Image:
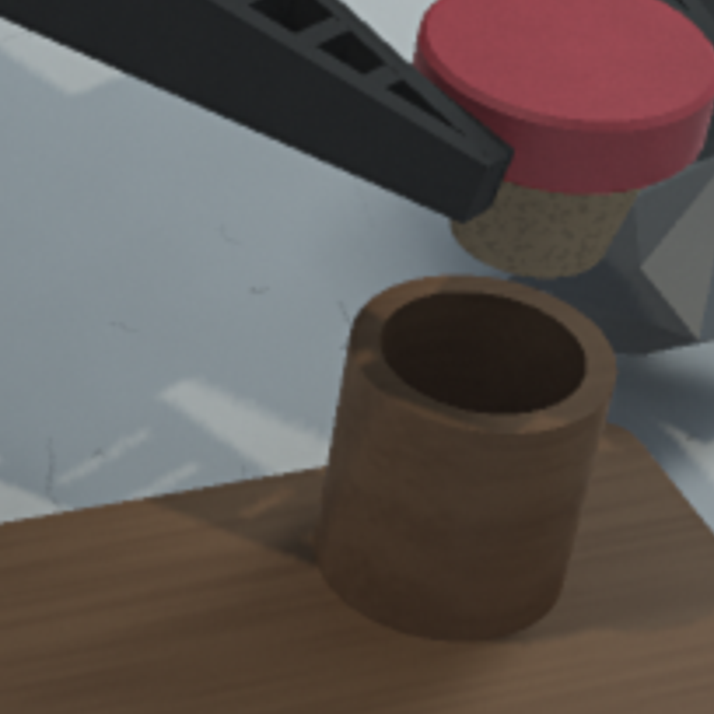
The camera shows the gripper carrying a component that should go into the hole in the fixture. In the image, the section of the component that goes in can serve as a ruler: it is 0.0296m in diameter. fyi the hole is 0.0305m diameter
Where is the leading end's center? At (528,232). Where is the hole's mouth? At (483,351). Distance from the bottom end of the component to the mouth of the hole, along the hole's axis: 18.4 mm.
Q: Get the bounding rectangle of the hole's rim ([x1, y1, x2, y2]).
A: [379, 292, 586, 414]
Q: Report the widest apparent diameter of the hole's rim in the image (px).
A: 209 px
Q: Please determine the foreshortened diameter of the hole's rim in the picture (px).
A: 118 px
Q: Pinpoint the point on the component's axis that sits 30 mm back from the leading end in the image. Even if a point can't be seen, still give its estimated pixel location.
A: (569,46)
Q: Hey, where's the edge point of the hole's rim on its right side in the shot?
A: (586,371)
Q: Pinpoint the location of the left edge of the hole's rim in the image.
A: (380,331)
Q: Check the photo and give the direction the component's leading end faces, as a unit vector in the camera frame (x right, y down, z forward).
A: [-0.06, 0.72, 0.69]
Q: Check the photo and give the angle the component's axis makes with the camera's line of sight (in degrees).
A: 57.9 degrees
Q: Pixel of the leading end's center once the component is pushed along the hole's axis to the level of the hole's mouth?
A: (505,338)
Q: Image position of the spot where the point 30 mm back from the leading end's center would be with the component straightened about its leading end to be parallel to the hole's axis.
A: (569,46)
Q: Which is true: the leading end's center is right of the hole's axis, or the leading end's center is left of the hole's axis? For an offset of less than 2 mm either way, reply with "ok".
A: right
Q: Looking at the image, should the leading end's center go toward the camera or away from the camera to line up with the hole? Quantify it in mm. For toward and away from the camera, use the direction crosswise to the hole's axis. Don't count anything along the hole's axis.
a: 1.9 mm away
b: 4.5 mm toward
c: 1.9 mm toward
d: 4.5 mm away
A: b
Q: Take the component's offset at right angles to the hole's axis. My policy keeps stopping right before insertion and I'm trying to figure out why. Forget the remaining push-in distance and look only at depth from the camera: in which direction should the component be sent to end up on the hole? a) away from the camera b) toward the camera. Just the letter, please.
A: b
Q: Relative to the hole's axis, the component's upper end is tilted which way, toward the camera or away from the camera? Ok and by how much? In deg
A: 0.0 degrees
